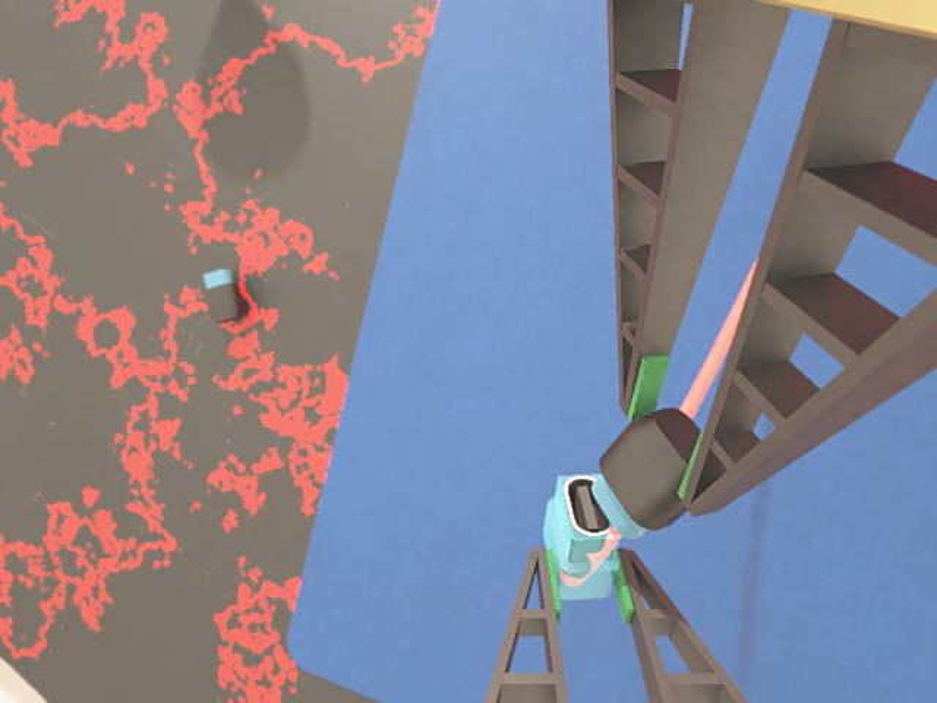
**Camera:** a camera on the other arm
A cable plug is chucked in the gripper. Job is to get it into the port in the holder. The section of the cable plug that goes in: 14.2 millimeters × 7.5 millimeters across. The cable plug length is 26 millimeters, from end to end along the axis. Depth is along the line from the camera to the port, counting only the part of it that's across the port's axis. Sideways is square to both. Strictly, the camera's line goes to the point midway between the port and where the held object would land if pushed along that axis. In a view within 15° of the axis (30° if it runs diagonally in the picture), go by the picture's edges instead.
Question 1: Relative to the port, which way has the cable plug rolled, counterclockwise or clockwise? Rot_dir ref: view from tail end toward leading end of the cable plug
counterclockwise

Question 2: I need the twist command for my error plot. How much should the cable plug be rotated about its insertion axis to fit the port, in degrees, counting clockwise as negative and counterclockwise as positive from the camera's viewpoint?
-24°

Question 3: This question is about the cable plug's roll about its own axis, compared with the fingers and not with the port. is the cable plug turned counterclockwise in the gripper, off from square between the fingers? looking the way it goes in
yes

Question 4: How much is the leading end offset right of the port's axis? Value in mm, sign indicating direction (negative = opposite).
6

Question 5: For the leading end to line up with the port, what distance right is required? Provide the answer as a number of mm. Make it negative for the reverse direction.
-6

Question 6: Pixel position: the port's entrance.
[588, 504]

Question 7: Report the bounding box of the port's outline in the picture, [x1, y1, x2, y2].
[567, 478, 610, 533]

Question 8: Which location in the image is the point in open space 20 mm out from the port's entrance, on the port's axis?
[601, 444]

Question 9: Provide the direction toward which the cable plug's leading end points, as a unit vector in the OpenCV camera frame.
[-0.33, 0.68, 0.65]

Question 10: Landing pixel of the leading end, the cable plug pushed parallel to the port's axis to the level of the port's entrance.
[613, 520]

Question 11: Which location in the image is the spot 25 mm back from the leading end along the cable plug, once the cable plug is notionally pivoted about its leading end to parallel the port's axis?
[638, 427]

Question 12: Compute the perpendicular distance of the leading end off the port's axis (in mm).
6 mm
